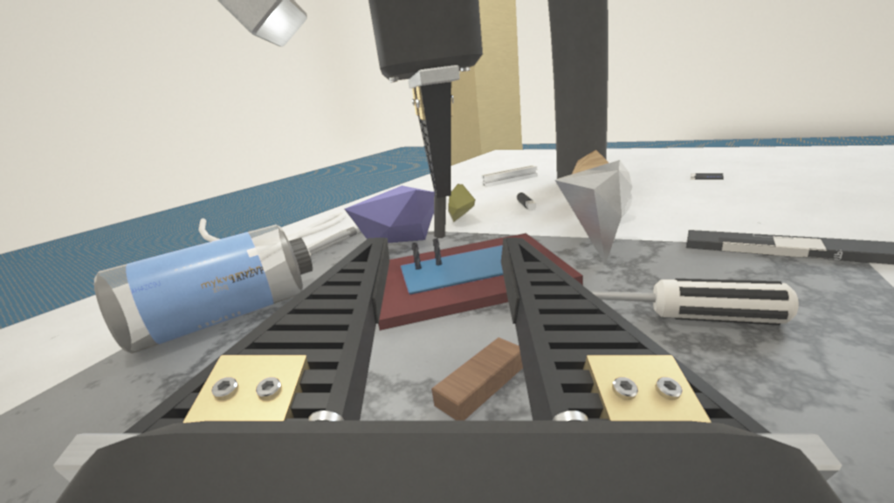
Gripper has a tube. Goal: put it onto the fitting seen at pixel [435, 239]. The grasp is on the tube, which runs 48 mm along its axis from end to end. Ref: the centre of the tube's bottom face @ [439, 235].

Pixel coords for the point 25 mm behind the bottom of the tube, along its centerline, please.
[440, 202]
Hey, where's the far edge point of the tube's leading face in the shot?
[439, 233]
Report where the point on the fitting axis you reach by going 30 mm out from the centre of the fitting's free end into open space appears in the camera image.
[430, 199]
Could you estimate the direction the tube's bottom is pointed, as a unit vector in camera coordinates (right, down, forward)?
[-0.02, 0.86, 0.51]
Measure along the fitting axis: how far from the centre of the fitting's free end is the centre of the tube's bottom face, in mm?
7 mm
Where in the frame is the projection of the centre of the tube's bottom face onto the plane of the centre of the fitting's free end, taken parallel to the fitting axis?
[440, 245]
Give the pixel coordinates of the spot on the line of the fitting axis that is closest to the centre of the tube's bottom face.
[434, 229]
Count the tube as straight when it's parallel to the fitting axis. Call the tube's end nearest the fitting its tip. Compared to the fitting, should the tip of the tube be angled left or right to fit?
Right.
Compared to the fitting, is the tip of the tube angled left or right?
Left.
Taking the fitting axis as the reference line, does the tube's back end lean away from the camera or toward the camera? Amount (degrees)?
Toward, 8 degrees
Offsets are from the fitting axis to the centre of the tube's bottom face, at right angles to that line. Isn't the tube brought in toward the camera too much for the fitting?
Yes
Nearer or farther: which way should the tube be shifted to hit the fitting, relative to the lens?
Farther
